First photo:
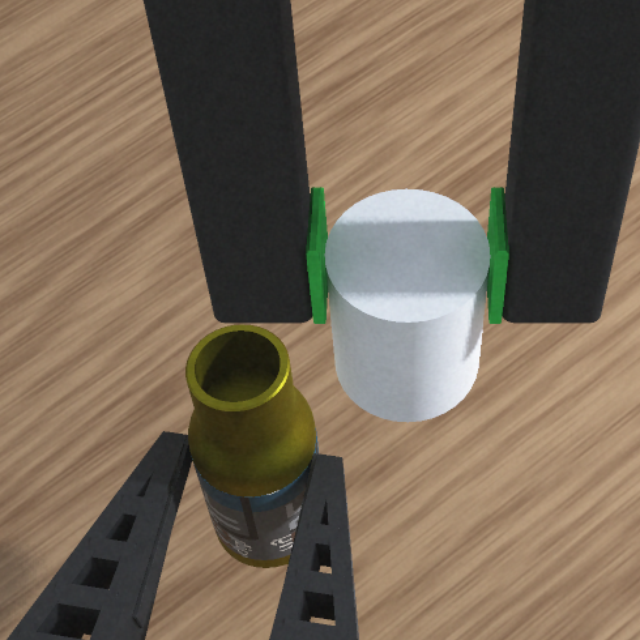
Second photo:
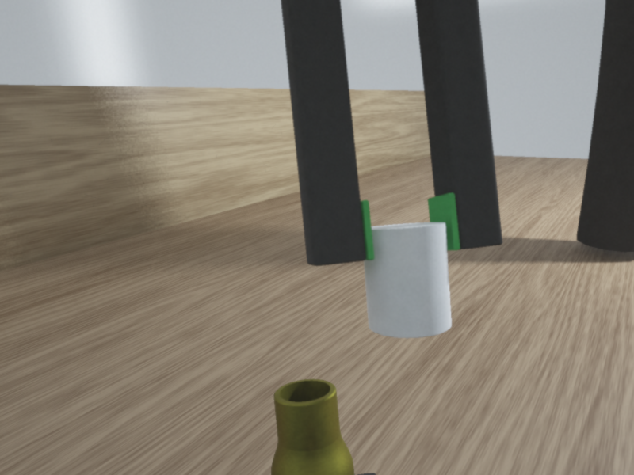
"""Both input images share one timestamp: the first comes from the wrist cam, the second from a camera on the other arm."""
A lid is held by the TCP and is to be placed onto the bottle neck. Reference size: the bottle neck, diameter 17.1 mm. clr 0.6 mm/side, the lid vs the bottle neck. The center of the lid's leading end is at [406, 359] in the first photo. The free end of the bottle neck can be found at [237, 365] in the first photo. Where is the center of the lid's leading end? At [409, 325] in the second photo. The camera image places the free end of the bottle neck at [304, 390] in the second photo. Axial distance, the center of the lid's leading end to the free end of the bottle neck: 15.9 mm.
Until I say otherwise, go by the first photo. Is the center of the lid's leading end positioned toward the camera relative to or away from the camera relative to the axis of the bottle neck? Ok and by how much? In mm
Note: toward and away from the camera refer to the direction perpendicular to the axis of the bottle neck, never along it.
13.2 mm toward
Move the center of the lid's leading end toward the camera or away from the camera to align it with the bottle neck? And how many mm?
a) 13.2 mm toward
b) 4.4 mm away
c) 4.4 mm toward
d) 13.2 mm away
d
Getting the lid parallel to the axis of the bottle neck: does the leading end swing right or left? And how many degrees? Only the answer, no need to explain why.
0°
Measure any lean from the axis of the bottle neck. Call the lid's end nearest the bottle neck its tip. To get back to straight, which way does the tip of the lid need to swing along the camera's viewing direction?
Toward the camera
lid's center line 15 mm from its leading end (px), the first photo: [407, 302]
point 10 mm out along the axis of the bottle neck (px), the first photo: [229, 330]
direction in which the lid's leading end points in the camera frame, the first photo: [0.00, 0.57, 0.82]
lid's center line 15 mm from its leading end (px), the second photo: [405, 268]
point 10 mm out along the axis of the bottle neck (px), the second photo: [301, 354]
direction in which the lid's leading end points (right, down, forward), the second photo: [0.08, 0.99, 0.07]
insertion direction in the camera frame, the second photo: [0.09, 1.00, 0.02]
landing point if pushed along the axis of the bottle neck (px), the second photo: [414, 385]
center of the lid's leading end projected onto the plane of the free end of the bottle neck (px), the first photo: [406, 414]
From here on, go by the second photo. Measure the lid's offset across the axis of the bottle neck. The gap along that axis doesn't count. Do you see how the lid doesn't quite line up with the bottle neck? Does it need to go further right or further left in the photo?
It needs to go further left.
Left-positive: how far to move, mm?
29.2 mm
